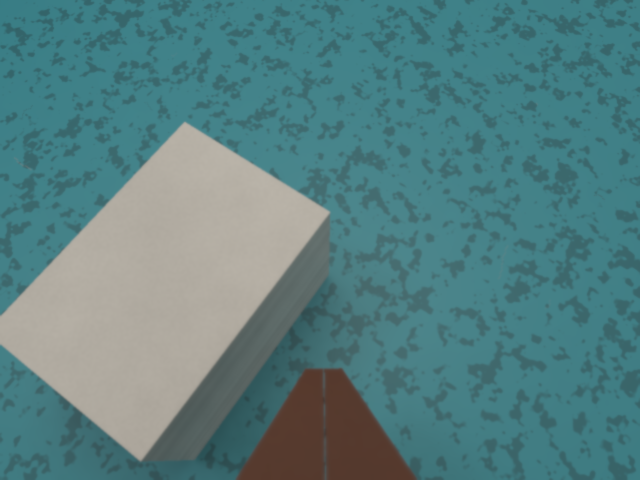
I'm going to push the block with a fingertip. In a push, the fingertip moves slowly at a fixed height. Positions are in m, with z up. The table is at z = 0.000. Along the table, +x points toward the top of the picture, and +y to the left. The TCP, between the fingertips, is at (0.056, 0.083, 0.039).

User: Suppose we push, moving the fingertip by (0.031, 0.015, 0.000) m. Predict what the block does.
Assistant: It slides, and turns counterclockwise by about 20° (seen from above).
